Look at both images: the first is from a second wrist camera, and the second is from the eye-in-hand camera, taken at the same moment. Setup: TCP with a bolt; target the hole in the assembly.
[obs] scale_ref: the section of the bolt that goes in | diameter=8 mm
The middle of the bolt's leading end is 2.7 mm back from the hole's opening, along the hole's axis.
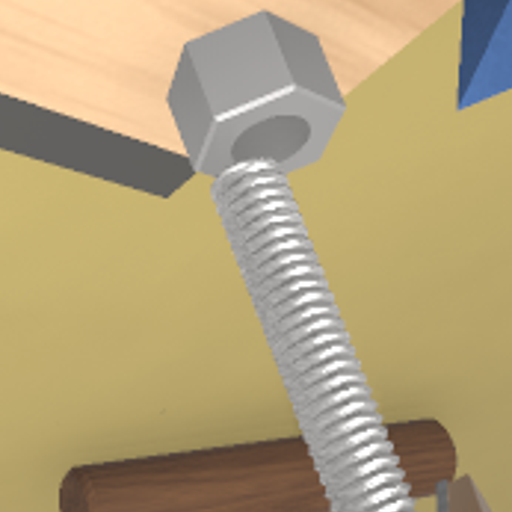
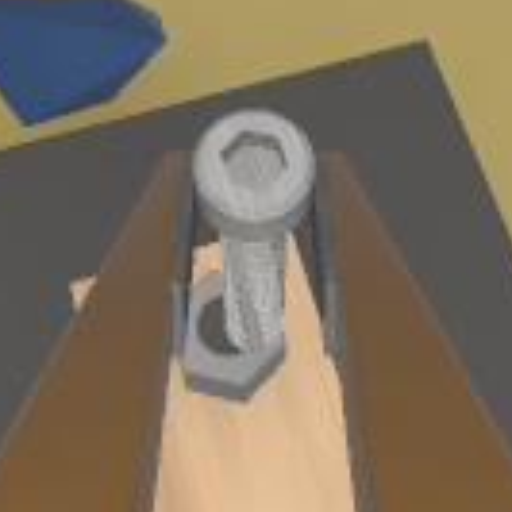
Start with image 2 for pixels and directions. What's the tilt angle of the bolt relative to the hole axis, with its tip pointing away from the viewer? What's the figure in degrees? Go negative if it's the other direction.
0
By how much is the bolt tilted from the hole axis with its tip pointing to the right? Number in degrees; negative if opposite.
0
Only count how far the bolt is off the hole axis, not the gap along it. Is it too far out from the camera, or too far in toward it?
Too far in toward the camera, 0.8 mm.
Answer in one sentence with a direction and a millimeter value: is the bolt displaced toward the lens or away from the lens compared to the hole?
It is displaced 0.8 mm toward the lens.
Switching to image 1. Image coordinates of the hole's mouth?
[271, 142]
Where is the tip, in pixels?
[246, 179]
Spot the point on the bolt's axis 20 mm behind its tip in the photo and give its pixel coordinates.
[313, 352]
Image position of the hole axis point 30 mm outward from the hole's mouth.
[374, 403]
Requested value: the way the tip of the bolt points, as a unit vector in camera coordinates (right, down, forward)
[-0.35, -0.91, 0.22]
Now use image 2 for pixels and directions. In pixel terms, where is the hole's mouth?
[227, 324]
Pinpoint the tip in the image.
[254, 323]
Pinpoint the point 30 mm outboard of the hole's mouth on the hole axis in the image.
[223, 242]
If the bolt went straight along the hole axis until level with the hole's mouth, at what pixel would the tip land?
[254, 330]
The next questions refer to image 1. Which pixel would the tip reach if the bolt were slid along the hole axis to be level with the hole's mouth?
[237, 157]
